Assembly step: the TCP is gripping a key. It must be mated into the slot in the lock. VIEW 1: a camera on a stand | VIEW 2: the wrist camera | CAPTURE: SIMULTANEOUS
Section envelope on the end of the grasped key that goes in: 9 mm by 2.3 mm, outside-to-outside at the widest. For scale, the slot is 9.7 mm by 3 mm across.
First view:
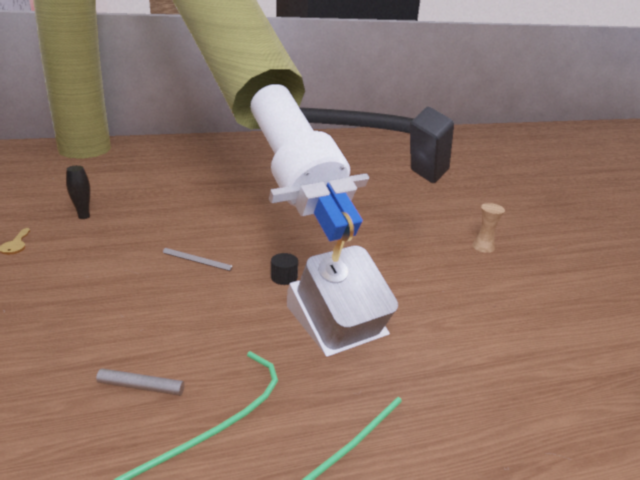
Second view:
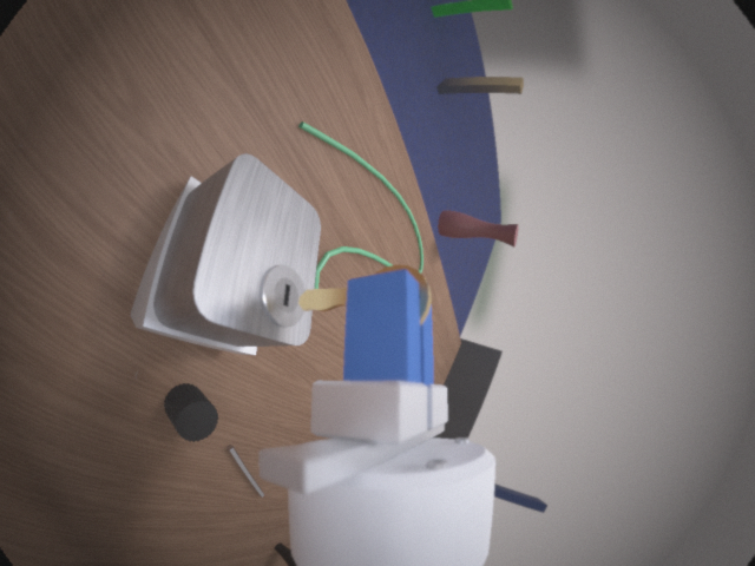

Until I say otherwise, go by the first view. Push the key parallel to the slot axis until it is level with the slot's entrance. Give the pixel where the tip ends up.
(331, 266)
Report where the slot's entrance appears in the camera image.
(333, 269)
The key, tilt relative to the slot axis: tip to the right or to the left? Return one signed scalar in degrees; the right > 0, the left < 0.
5
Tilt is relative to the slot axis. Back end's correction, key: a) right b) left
a
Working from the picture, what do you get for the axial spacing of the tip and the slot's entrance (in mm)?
8.2 mm
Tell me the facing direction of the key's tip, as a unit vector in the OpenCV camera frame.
[-0.19, 0.70, 0.69]
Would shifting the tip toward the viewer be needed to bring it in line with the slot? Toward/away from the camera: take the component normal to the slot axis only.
Yes
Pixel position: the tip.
(334, 260)
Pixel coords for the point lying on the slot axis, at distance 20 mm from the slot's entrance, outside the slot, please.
(339, 255)
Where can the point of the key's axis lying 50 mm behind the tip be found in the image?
(346, 218)
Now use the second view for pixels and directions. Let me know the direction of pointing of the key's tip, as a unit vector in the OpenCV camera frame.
[-0.90, 0.02, 0.44]
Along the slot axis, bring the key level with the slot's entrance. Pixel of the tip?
(286, 303)
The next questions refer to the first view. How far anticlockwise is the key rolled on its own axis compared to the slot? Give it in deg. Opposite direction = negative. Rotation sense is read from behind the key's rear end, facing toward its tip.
-1
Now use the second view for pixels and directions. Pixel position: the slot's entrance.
(286, 295)
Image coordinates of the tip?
(300, 301)
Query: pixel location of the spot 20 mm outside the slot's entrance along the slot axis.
(324, 288)
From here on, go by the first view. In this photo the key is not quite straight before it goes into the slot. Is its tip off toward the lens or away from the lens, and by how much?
Toward the lens, 4°
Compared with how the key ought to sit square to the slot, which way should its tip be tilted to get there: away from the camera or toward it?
Away from the camera
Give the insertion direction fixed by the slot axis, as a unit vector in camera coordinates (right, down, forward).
[-0.25, 0.62, 0.75]
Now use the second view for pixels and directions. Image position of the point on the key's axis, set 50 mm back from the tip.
(421, 299)
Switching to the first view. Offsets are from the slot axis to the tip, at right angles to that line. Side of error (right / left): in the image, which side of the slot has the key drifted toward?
Left
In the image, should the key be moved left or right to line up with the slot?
Right
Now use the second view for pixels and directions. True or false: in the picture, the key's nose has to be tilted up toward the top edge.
False
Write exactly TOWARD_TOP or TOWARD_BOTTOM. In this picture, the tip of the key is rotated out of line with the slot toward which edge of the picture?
TOWARD_TOP
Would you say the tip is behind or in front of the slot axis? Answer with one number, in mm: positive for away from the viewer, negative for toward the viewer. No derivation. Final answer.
-1.3
